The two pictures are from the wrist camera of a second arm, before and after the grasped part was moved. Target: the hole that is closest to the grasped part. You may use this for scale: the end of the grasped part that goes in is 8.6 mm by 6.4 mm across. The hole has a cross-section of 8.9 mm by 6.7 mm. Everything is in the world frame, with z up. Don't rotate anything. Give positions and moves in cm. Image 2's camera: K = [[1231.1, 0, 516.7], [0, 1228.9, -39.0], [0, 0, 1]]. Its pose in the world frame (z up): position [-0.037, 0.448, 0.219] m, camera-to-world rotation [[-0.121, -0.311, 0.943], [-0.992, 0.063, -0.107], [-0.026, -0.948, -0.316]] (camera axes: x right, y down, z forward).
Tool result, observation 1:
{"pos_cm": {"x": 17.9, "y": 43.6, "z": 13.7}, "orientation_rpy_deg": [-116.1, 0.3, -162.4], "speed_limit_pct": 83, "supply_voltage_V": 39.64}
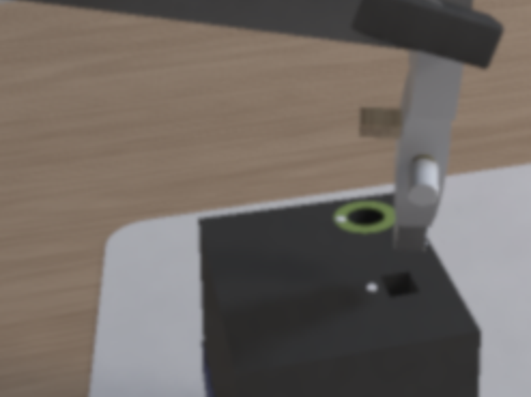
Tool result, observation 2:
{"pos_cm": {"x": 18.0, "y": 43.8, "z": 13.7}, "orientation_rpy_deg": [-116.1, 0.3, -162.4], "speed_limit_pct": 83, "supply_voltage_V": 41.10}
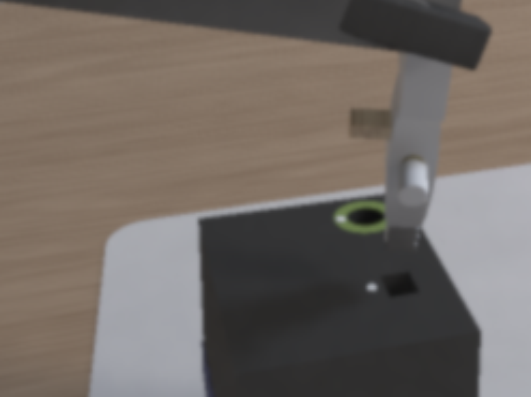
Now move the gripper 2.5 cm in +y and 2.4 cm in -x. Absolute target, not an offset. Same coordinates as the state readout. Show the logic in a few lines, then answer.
Now at {"x": 18.0, "y": 43.8, "z": 13.7}
Move by {"x": -2.4, "y": 2.5, "z": 0.0}
x: 18.0 - 2.4 = 15.6
y: 43.8 + 2.5 = 46.3
z: 13.7 + 0.0 = 13.7
Final answer: {"x": 15.6, "y": 46.3, "z": 13.7}
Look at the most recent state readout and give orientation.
[-116.1, 0.3, -162.4]
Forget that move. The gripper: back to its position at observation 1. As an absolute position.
{"x": 17.9, "y": 43.6, "z": 13.7}
